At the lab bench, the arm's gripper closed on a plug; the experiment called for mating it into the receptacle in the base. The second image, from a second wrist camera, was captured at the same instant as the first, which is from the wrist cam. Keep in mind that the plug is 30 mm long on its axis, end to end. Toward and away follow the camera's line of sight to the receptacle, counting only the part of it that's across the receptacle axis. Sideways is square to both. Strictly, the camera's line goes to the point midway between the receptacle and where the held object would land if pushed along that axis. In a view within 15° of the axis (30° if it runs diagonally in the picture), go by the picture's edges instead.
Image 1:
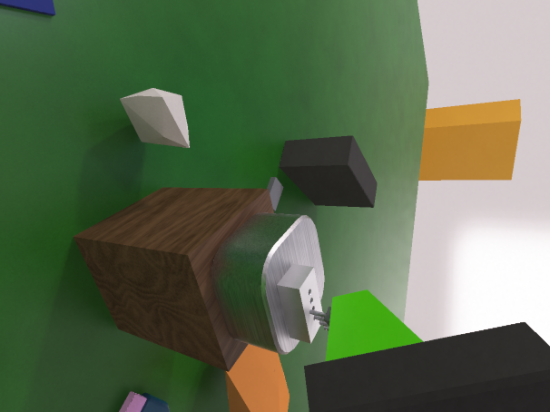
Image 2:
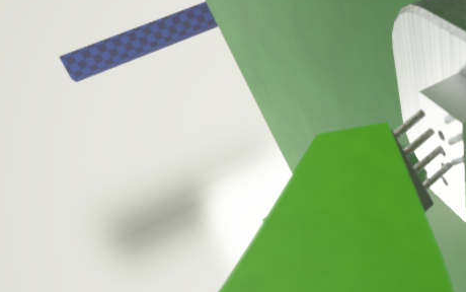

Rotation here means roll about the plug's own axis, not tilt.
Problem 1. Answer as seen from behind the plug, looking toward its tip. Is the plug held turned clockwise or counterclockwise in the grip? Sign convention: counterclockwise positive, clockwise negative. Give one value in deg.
22
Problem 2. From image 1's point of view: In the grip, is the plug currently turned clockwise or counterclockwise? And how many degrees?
counterclockwise, 22°
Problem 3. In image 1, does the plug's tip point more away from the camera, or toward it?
away
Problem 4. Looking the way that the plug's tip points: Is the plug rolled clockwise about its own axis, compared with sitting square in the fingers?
no
